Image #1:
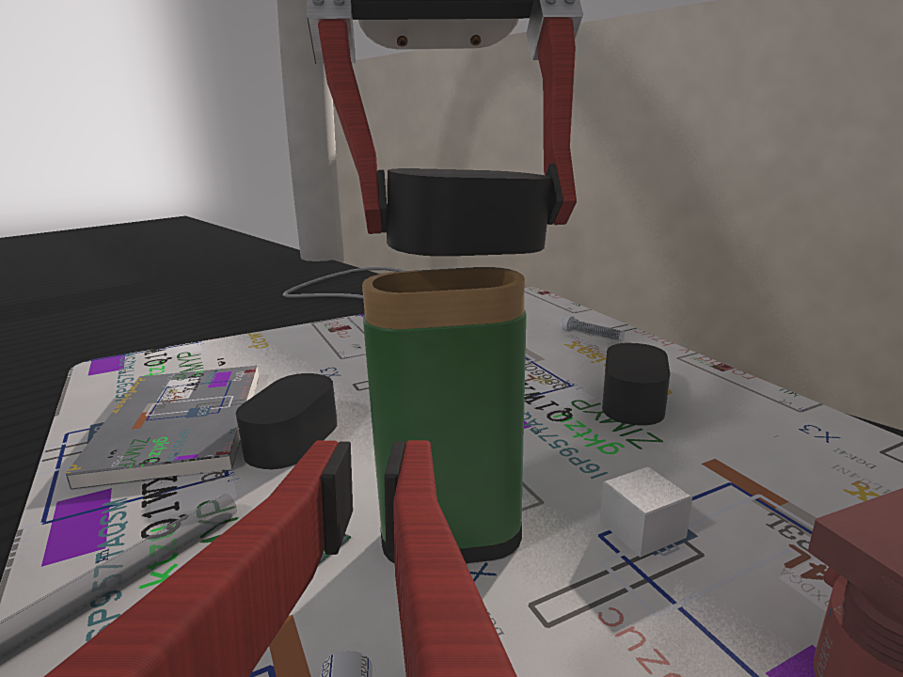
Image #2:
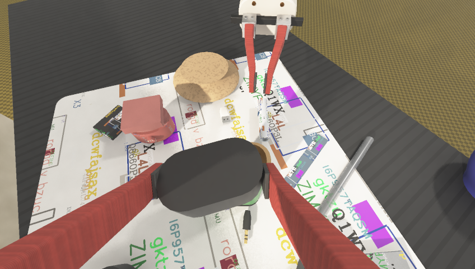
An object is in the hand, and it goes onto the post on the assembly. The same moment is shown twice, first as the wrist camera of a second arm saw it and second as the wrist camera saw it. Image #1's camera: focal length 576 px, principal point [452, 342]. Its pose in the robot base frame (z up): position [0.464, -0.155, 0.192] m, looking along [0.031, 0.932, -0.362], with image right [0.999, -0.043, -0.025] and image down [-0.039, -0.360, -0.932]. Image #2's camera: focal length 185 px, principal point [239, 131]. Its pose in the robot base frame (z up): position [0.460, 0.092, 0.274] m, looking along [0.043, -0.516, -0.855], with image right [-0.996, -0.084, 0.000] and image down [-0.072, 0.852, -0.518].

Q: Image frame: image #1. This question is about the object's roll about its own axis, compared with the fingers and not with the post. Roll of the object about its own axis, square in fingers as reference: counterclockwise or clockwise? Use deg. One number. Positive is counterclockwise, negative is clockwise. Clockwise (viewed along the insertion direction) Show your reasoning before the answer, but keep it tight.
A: Across its lower end, its midline runs from [389, 247] to [536, 243]
Square in the fingers, that would run from [386, 243] to [544, 247]
So it's rolled about 15° counterclockwise
So: 15
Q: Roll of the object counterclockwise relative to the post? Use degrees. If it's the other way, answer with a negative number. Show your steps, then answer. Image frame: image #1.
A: Across its lower end, its midline runs from [389, 247] to [536, 243]
Matched to the post, that would run from [386, 243] to [544, 247]
So it's rolled about 15° counterclockwise
So: 15
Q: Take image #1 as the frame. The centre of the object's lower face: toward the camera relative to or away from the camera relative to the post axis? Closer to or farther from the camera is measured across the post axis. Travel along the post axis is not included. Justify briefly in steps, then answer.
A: Image #1: lower end at [466, 245], post at [443, 279]
Image #2: lower end at [217, 183], post at [235, 159]
Let g be the gap along the axis, d the offset away from image #1's camera, and s the offset to the right in image #1
s ≈ 8.6 mm
In image #1 it looks 12.5 mm out along the axis: 0.97 g + 0.26 d - 0.01 s = 12.5
In image #2 it looks -15.5 mm out along the axis: 0.38 g - 0.91 d + 0.18 s = -15.5
Solving: g = 7.2 mm, d = 21.7 mm
So: away
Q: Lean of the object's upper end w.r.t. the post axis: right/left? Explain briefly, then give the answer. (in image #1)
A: Lower end at [466, 245]
20 mm back along its center line: [470, 190]
If it were straight, that would be at [466, 190]
The difference has a component of 4.2 px right
At about 2.77 px/mm, that's 4.2 / 2.77 = 1.5 mm
Its upper end leans asin(1.5 / 20) = 4° that way, so its lower end points left
So: right
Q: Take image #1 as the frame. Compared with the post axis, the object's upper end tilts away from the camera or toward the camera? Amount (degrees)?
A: away, 1°
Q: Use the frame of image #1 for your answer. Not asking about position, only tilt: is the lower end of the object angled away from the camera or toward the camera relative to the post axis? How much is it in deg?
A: toward, 1°
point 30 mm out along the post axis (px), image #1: [440, 189]
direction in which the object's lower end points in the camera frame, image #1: [-0.05, 0.94, 0.35]
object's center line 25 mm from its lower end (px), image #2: [210, 171]
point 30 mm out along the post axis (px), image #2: [234, 141]
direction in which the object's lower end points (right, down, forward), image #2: [0.08, 0.51, 0.85]
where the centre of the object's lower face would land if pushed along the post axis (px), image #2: [218, 186]
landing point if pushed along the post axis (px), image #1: [467, 264]
